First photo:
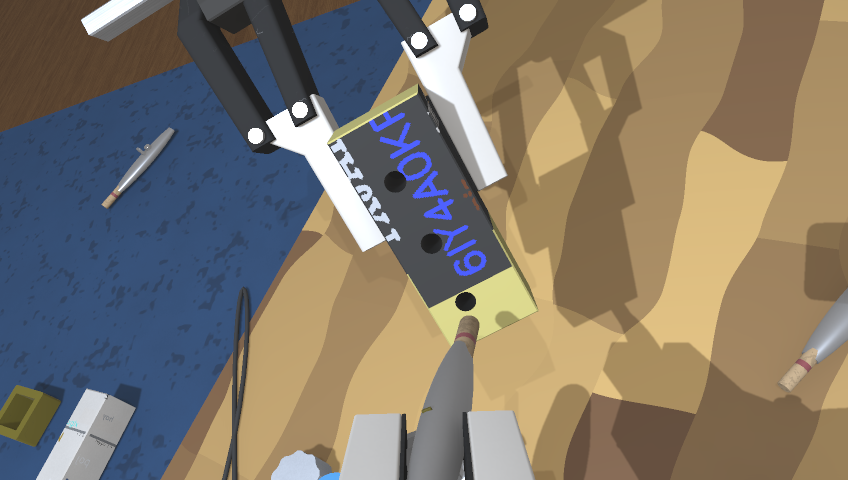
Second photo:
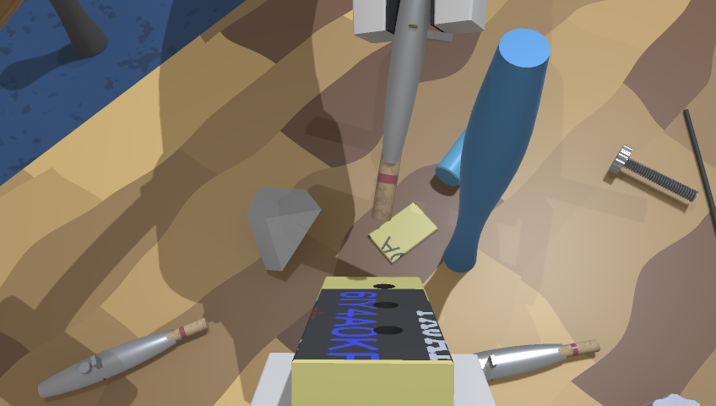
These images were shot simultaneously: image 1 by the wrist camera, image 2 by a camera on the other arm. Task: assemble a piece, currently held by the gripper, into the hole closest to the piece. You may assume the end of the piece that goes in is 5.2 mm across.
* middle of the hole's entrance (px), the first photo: (465, 301)
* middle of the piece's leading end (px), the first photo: (469, 324)
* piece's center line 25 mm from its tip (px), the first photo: (457, 374)
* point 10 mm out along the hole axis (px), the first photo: (467, 317)
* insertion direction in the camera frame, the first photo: [0.00, -0.33, 0.94]
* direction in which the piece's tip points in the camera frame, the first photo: [0.18, -0.34, 0.93]
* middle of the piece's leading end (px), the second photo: (381, 218)
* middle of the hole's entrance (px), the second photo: (384, 286)
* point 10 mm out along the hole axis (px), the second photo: (384, 248)
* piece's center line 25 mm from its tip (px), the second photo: (396, 121)
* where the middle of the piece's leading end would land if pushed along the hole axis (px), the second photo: (381, 287)
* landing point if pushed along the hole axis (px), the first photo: (465, 295)
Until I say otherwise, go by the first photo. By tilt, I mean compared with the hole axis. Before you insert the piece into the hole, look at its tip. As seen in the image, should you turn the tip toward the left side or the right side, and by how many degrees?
The left side, 10 degrees
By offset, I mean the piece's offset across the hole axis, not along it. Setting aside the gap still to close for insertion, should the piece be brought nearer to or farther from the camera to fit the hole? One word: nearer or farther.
farther
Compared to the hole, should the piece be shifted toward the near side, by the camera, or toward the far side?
Toward the far side, 2 mm.
